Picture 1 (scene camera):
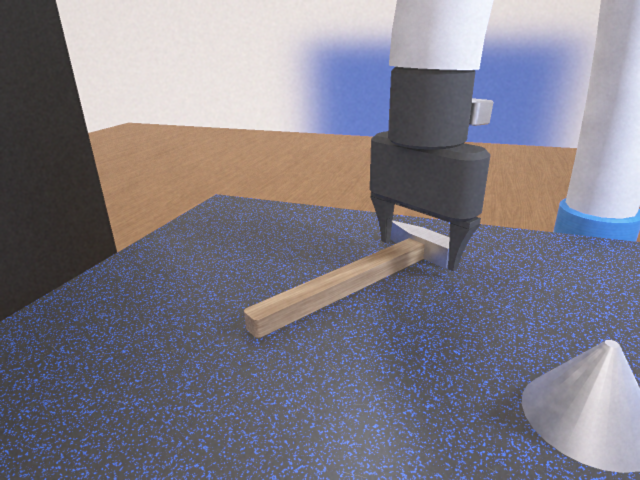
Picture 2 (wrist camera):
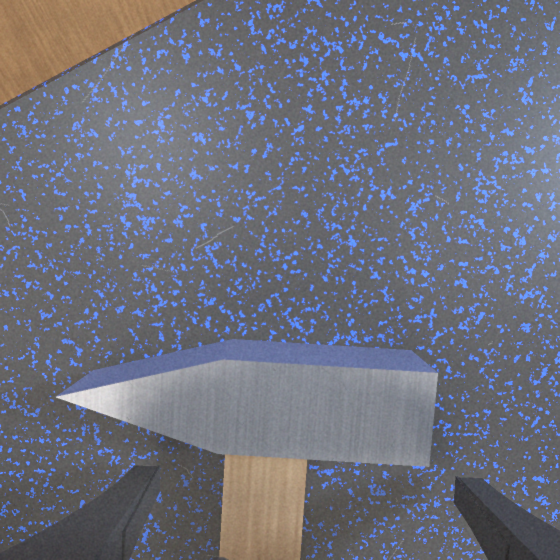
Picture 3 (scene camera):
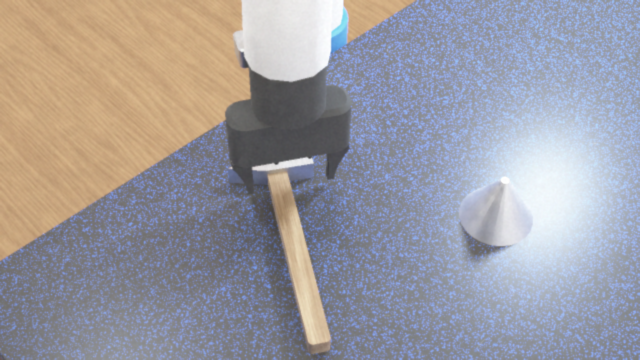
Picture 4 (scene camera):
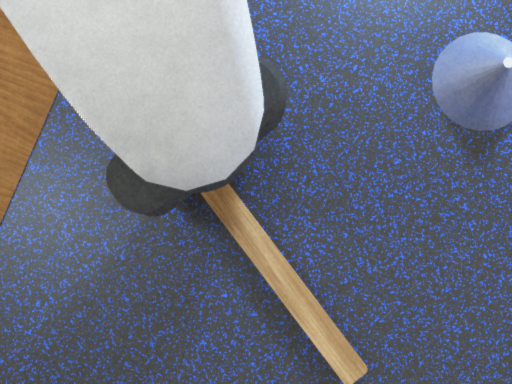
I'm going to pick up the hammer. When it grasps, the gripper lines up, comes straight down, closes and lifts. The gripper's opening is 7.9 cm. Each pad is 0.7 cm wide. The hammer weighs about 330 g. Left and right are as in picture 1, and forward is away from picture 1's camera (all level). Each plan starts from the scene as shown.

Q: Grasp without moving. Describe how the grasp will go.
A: It's held firmly, and lifts cleanly.

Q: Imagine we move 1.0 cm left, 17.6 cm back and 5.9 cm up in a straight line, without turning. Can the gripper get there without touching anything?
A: Yes.

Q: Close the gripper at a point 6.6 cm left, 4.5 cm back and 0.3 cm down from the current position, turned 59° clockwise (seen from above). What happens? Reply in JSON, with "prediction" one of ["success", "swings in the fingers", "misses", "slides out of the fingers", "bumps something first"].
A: {"prediction": "swings in the fingers"}
